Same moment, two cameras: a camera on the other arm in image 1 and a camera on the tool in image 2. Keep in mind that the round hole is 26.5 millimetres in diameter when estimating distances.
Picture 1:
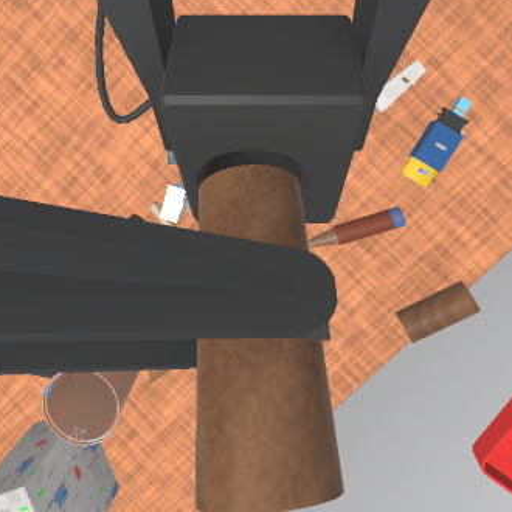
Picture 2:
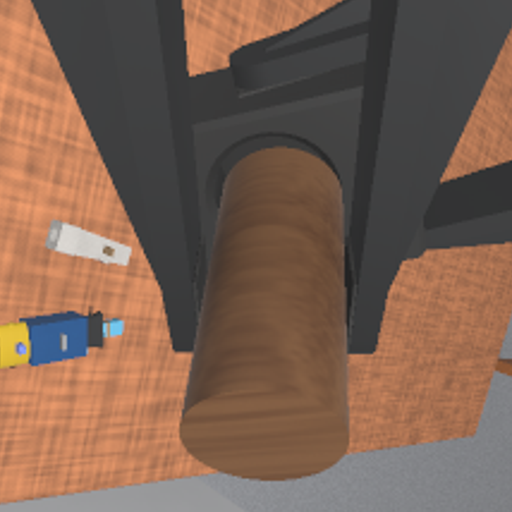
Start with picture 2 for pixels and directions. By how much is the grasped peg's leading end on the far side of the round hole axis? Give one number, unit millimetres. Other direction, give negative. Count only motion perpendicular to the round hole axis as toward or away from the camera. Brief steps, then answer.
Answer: Picture 2: leading end at (282, 200), round hole at (273, 197)
Picture 1: leading end at (249, 190), round hole at (253, 183)
Let g be the gap along the axis, d the offset away from picture 2's camera, and s the offset to the right in picture 2
s ≈ 1.9 mm
In picture 2 it looks 0.6 mm out along the axis: 0.51 g + 0.86 d - 0.01 s = 0.6
In picture 1 it looks 1.8 mm out along the axis: 0.85 g + 0.1 d - 0.52 s = 1.8
Solving: g = 3.4 mm, d = -1.3 mm
Answer: -1.3
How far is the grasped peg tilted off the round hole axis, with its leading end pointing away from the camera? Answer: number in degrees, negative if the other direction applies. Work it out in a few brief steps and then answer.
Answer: If it were straight, the grasped peg would be seen about 31° from end-on
It's seen about 37° from end-on
Its back end leans 37 - 31 = 6° away from the camera, so its leading end points towards the camera
Answer: -6
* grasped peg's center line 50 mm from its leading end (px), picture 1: (265, 432)
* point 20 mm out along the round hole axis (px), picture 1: (251, 256)
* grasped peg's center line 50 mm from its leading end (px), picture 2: (267, 391)
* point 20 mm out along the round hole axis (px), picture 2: (273, 251)
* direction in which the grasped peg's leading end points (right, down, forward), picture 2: [0.05, -0.75, 0.66]
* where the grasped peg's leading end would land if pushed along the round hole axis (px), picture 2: (282, 192)
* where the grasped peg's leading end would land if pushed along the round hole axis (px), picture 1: (249, 179)
